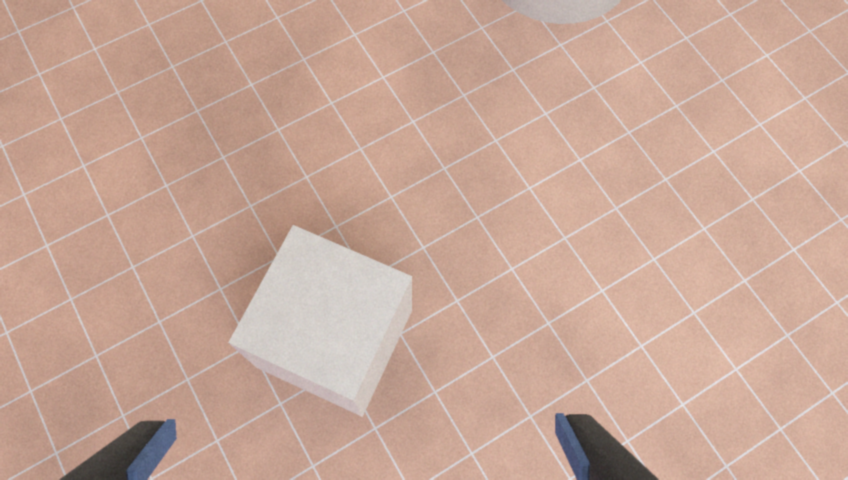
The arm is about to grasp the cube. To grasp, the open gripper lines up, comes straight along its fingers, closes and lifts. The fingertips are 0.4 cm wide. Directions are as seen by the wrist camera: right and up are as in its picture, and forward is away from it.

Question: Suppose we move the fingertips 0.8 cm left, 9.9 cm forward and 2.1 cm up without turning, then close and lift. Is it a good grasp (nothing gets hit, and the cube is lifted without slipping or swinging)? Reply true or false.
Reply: true

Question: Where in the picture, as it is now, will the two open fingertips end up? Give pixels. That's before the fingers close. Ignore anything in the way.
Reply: (254, 288) and (478, 286)

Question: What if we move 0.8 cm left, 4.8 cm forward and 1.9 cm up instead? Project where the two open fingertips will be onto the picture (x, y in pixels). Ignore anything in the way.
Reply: (207, 309) and (491, 306)

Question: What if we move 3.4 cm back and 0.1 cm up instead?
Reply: (100, 477) and (594, 469)
